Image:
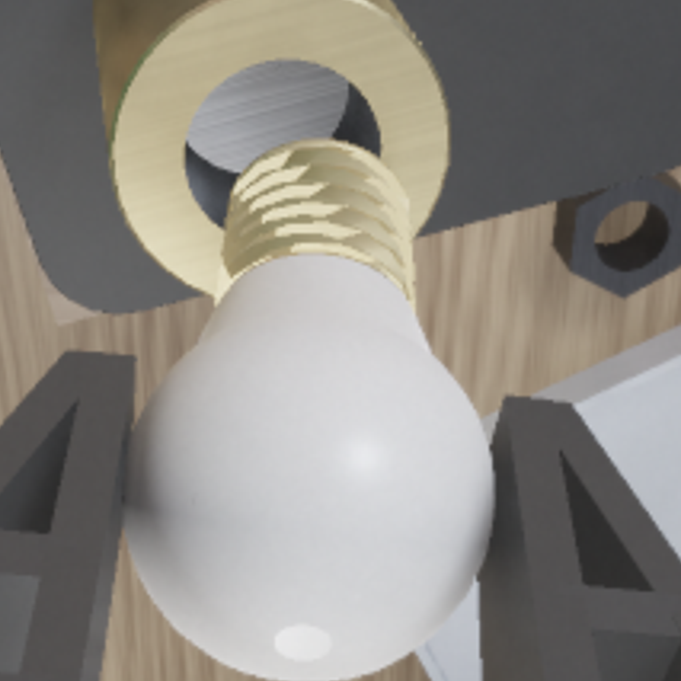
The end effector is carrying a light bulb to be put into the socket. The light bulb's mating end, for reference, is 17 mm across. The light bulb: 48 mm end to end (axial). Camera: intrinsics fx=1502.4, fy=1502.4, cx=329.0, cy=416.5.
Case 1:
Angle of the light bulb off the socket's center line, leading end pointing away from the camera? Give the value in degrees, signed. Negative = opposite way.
-8
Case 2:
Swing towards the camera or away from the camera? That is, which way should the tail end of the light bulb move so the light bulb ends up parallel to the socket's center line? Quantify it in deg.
towards, 8°
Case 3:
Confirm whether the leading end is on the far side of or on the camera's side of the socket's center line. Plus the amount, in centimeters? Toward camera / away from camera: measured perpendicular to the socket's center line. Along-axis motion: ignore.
far side, 0.53 cm
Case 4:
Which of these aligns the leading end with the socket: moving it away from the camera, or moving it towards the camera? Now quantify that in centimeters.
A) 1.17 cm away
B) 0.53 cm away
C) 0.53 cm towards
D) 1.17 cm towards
C
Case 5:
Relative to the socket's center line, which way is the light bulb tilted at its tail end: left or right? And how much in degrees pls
left, 14°
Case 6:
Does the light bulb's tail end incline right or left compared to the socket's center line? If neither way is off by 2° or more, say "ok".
left
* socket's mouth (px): (283, 156)
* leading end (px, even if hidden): (318, 211)
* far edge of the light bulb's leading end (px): (344, 274)
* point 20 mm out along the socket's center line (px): (319, 253)
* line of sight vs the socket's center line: 24°
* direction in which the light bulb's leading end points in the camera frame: [0.02, -0.70, 0.72]
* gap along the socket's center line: 0.22 cm
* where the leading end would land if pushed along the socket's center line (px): (314, 201)
